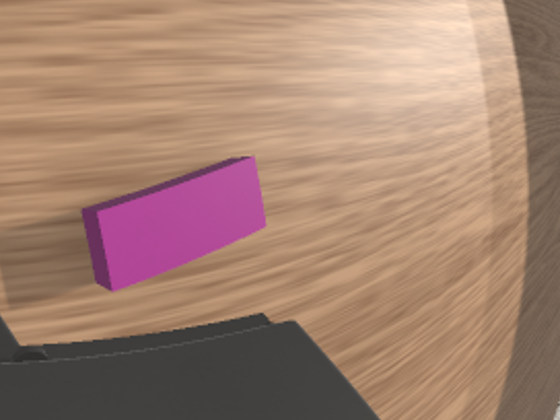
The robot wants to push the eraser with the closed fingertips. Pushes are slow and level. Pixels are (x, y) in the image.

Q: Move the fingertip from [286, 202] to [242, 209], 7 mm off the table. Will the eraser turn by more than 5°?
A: No.
